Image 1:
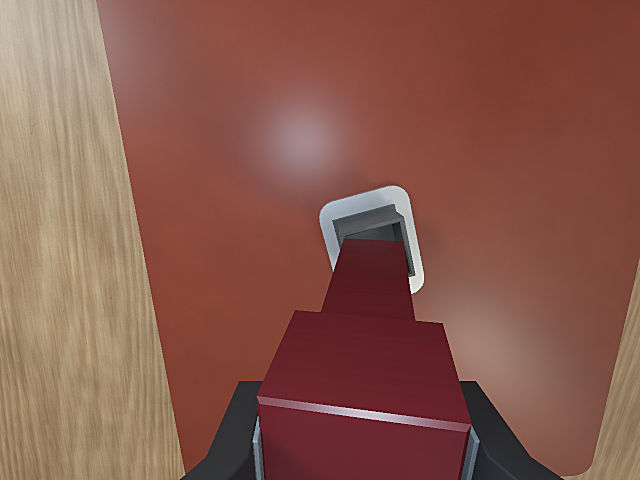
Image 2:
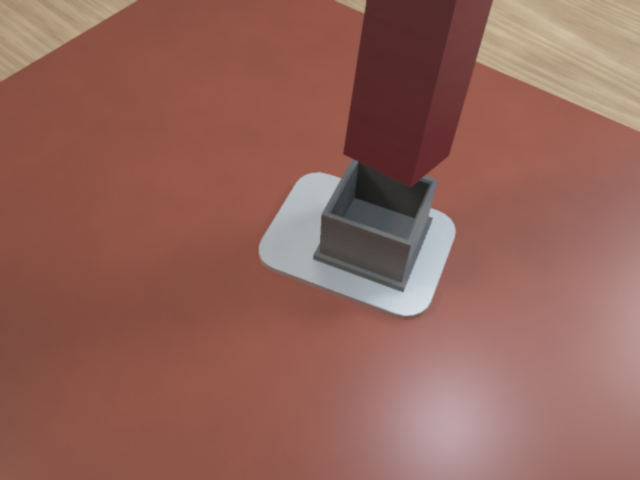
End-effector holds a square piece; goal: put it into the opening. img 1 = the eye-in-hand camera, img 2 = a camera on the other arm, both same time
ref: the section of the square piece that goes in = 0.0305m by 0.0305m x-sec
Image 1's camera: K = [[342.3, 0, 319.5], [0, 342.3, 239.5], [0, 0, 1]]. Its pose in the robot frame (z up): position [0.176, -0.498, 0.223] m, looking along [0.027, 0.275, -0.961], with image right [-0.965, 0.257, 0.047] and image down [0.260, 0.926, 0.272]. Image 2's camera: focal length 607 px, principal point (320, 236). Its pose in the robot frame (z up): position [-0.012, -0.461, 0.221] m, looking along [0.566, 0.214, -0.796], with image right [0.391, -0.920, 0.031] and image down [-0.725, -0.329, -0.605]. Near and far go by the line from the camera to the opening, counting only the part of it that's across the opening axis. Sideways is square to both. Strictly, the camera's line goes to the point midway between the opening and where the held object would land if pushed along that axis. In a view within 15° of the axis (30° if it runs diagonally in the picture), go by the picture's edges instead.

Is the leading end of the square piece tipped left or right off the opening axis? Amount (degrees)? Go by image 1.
Right, 13°
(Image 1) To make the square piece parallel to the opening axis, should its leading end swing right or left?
Left
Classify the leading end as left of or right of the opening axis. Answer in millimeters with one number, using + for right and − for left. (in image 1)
-7
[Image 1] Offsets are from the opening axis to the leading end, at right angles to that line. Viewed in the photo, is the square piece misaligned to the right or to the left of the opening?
Left
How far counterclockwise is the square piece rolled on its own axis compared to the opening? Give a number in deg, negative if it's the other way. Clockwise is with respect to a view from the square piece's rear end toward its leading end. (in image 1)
-15
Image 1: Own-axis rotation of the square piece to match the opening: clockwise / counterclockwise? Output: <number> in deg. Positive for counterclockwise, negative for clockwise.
15
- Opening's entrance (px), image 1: (379, 255)
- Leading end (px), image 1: (371, 266)
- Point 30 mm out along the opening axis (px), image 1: (391, 273)
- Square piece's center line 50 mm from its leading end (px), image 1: (367, 317)
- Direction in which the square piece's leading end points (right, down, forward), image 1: [0.17, -0.34, 0.93]
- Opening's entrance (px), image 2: (381, 196)
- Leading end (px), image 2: (396, 155)
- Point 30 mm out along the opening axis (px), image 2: (390, 143)
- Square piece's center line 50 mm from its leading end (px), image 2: (424, 30)
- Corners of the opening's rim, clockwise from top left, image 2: (358, 159), (430, 182), (406, 238), (330, 211)
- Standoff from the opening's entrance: 18 mm
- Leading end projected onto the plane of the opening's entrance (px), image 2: (391, 185)
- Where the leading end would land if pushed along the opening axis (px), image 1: (365, 255)
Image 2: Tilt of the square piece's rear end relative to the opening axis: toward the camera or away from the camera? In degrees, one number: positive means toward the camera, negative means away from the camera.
-13
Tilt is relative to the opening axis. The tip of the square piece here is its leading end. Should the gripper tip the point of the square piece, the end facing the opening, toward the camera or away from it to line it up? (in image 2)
Away from it
